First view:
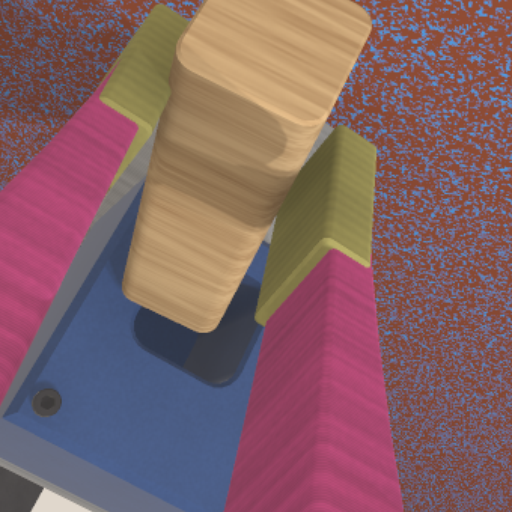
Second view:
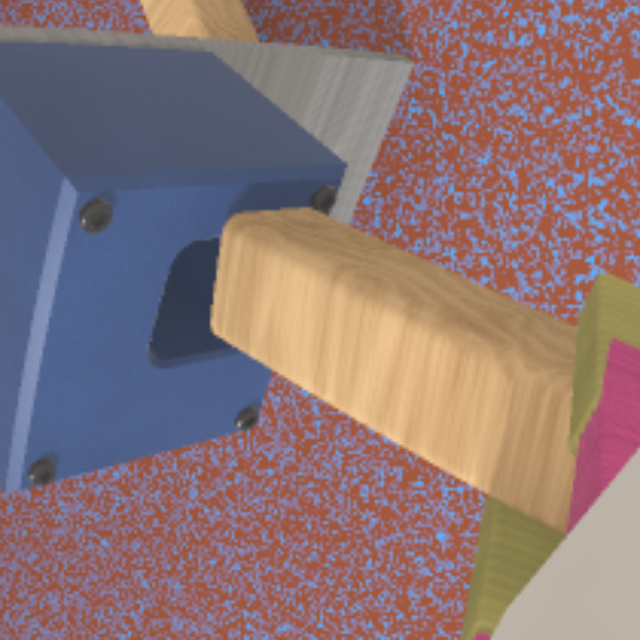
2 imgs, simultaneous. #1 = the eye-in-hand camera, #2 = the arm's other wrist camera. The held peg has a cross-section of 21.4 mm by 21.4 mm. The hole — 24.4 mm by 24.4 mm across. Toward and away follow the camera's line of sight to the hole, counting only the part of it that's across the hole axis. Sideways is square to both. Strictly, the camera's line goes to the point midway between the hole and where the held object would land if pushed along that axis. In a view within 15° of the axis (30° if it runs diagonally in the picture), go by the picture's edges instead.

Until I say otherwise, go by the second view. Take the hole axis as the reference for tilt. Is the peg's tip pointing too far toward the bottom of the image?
Yes
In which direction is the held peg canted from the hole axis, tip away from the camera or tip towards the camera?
away
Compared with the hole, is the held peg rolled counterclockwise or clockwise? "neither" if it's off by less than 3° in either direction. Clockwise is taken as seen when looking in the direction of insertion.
neither
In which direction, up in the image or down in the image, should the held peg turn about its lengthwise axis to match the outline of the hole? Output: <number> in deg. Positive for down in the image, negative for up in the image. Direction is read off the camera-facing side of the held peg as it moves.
0
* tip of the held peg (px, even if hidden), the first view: (187, 271)
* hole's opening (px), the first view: (204, 311)
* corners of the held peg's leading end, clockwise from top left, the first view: (166, 210), (252, 251), (209, 336), (118, 292)
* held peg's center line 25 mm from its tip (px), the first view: (204, 228)
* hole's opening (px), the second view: (219, 300)
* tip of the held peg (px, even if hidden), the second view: (263, 270)
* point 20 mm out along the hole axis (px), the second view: (288, 370)
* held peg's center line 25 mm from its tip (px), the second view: (365, 324)
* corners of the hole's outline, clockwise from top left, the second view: (181, 245), (292, 233), (254, 346), (146, 368)
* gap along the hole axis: 3.7 mm
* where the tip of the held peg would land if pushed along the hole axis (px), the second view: (251, 258)
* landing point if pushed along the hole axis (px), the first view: (181, 275)
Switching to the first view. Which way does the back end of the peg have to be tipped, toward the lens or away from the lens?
Away from the lens
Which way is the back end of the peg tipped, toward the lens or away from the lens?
Toward the lens
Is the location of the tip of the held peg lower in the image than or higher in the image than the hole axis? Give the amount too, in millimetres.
9.0 mm higher
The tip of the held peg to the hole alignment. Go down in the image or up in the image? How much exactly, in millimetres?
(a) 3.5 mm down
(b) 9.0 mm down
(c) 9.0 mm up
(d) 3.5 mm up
b
